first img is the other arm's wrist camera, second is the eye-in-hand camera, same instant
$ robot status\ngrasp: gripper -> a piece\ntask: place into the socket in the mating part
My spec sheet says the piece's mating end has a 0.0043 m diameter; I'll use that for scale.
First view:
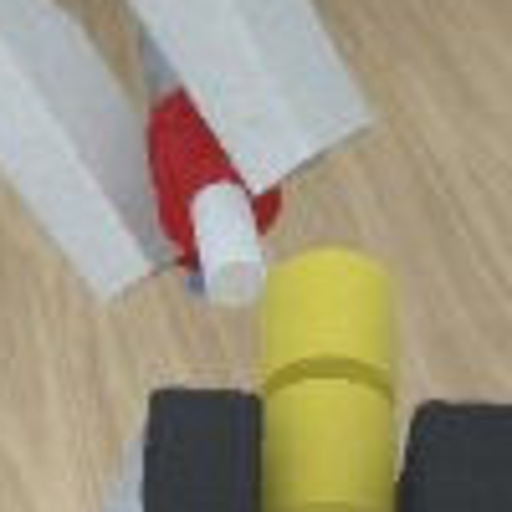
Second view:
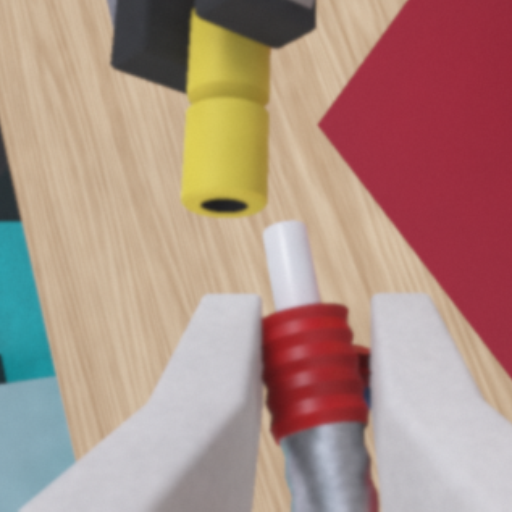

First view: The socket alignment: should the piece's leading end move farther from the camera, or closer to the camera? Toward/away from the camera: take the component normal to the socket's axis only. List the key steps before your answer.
The first view: leading end at (237, 284), socket at (328, 292)
The second view: leading end at (284, 229), socket at (224, 205)
Let g be the gap along the axis, d the offset away from the first view's camera, and s the offset to the right in the first view
s ≈ -6.3 mm
In the first view it looks 0.7 mm out along the axis: 0.71 g - 0.71 d - 0.02 s = 0.7
In the second view it looks 2.1 mm out along the axis: 0.95 g + 0.21 d + 0.24 s = 2.1
Solving: g = 3.3 mm, d = 2.5 mm
=> Closer

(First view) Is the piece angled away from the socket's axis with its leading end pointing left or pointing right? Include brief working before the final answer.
Leading end at (237, 284)
10 mm back along its center line: (218, 198)
If it were straight, that would be at (242, 188)
The difference has a component of 23.7 px left
At about 13.64 px/mm, that's 23.7 / 13.64 = 1.7 mm
Its tail end leans asin(1.7 / 10) = 10° that way, so its leading end points right
=> Right

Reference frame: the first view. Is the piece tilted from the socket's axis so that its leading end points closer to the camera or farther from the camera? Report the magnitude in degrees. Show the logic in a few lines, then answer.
Leading end at (237, 284)
10 mm back along its center line: (218, 198)
If it were straight, that would be at (242, 188)
The difference has a component of 8.8 px farther from the camera
At about 10.13 px/mm, that's 8.8 / 10.13 = 0.9 mm
Its tail end leans asin(0.9 / 10) = 5° that way, so its leading end points closer to the camera
=> Closer, 5°
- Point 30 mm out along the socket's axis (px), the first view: (333, 14)
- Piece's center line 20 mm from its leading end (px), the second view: (323, 441)
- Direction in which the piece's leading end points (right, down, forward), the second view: [-0.19, -0.84, 0.50]
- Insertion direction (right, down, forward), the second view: [0.00, -0.89, 0.46]
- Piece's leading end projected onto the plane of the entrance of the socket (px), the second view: (284, 197)
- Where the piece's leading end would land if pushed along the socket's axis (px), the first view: (235, 317)

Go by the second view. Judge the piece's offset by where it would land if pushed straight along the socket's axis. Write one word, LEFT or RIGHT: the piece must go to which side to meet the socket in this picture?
LEFT
